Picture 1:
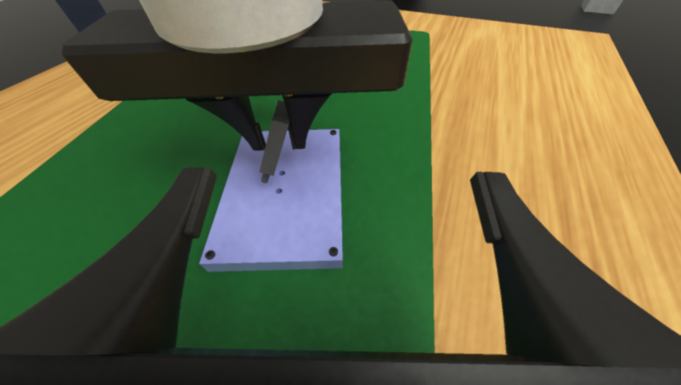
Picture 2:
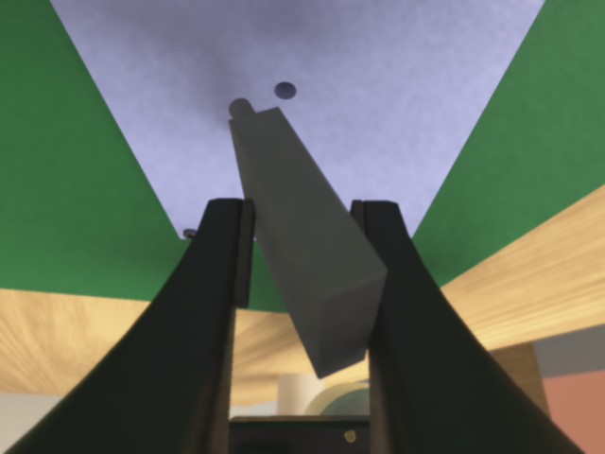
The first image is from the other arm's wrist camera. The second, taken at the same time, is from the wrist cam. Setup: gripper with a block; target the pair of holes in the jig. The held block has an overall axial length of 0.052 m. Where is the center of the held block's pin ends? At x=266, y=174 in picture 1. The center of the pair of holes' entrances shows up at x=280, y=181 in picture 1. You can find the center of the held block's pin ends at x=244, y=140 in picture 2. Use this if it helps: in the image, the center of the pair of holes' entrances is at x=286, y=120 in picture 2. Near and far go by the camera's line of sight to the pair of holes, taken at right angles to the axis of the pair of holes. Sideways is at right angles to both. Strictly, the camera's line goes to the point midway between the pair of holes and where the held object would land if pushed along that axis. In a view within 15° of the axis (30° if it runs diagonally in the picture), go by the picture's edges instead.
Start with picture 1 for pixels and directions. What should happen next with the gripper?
Tilt the block's back end 26 deg to the left, pivoting on its tip. Shift the block 8 mm to the right and 5 mm nearer to the camera. Then slide it straight in.
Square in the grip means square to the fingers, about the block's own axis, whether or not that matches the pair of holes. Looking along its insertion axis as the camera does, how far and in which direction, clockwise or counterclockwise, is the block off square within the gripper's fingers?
It's 2° counterclockwise off square in the fingers.
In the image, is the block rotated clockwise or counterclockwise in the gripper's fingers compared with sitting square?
counterclockwise
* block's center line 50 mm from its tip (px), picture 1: x=282, y=114
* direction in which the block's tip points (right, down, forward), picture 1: [-0.37, 0.71, 0.60]
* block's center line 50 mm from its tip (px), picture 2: x=341, y=323
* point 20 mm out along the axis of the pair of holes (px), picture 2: x=283, y=188
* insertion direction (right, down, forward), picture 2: [0.02, -0.88, 0.47]
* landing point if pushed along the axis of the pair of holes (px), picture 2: x=247, y=115
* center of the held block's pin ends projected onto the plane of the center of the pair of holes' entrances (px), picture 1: x=268, y=180
